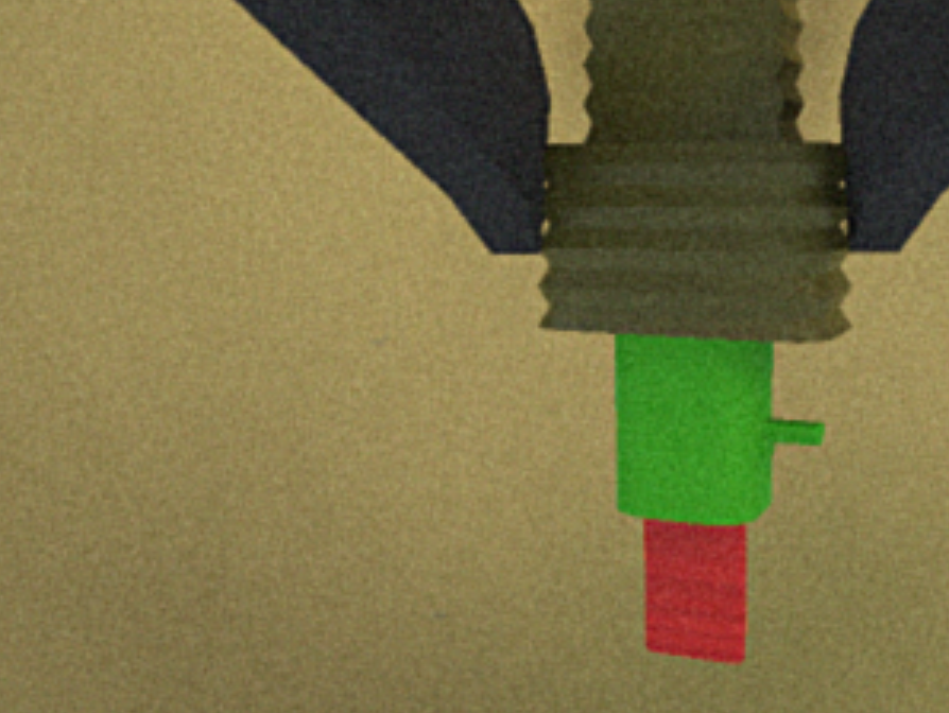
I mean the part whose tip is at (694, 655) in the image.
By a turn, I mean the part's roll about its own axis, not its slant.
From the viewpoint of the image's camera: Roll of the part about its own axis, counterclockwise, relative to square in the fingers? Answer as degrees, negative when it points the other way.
-20
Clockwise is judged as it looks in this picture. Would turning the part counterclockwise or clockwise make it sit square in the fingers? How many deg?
20 deg counterclockwise
